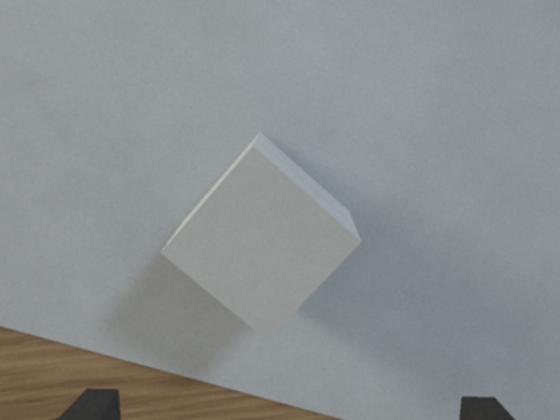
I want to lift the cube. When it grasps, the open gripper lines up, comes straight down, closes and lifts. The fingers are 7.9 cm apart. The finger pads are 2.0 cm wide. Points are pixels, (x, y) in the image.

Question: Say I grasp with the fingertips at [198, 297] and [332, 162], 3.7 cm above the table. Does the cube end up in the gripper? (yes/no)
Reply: yes
